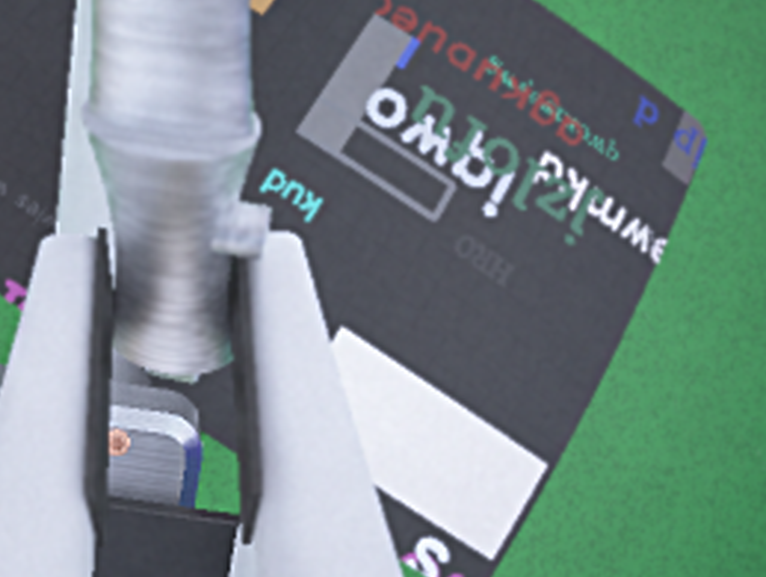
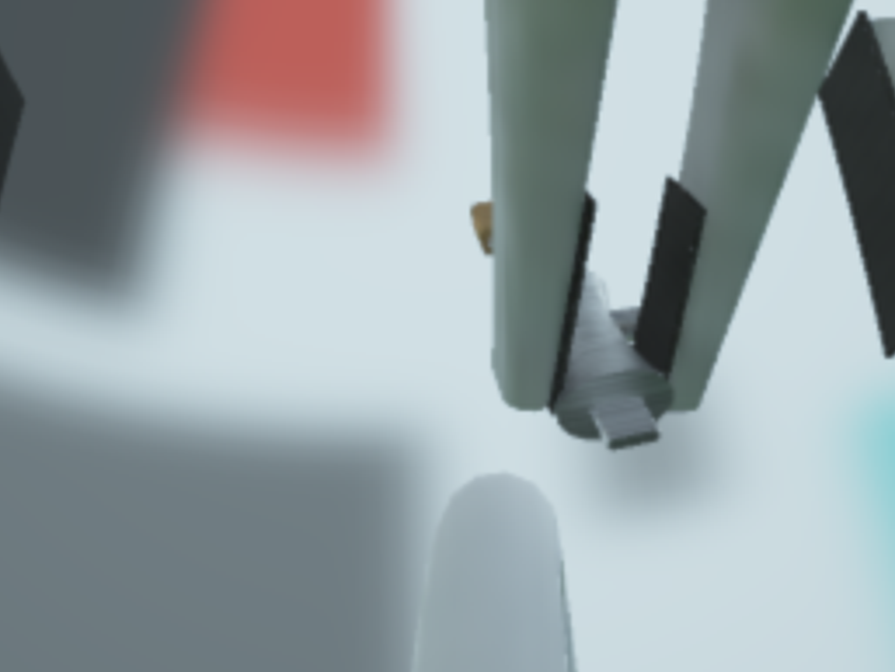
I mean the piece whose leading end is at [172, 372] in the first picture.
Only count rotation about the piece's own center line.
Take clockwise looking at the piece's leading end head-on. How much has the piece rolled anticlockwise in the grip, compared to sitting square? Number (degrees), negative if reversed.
13.9
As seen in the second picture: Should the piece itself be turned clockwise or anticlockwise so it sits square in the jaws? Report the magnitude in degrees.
Clockwise, 13.9 degrees
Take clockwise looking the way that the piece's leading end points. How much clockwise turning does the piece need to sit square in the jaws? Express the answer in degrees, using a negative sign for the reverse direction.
-13.9
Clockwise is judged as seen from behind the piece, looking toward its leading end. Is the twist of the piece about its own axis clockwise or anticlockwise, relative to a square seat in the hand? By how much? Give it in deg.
Clockwise, 13.9 degrees
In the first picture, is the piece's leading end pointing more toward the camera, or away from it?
Away
